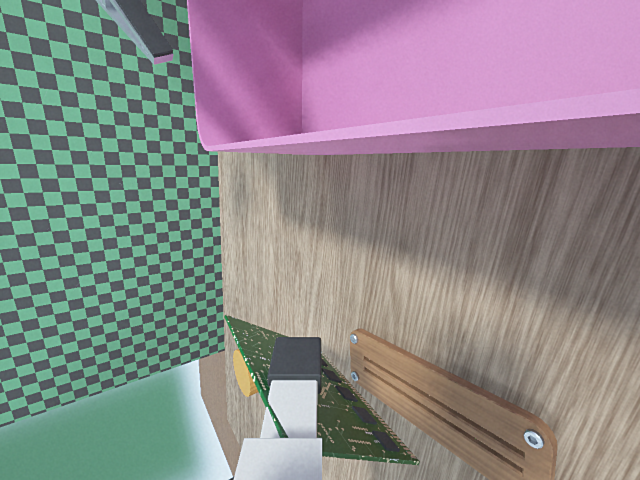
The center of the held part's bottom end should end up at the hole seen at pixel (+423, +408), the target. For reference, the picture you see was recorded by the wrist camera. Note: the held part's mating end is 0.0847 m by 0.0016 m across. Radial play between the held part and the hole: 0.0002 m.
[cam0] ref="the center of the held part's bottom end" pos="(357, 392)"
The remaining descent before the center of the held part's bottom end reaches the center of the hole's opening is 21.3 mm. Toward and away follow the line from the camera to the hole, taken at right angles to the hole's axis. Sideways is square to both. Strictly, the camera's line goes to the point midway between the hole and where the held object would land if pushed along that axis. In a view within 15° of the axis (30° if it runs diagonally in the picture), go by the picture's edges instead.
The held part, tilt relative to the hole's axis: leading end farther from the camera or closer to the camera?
Farther

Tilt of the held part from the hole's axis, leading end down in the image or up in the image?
Down

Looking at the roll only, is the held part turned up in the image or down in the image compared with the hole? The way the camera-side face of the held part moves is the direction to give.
Down

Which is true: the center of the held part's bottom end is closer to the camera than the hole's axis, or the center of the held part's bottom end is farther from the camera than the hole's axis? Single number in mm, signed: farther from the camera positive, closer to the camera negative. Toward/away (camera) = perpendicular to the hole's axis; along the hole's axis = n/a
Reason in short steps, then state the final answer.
Leading end at (357, 392), hole at (423, 408)
Gap along the axis ≈ 21.3 mm
Pushed straight in, it lands at (385, 376)
Its miss has a component of 15.9 px farther from the camera
Scale that way ≈ 1.2 px/mm
Offset = 15.9 / 1.2 = 13.2 mm
Answer: 13.2
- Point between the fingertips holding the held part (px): (299, 367)
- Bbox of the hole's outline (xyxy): [365, 368, 517, 471]
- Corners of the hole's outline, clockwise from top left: (365, 368), (517, 466), (516, 471), (365, 371)
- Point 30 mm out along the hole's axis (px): (381, 439)
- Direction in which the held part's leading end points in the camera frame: [0.72, 0.45, 0.53]
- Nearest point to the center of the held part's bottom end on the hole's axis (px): (394, 429)
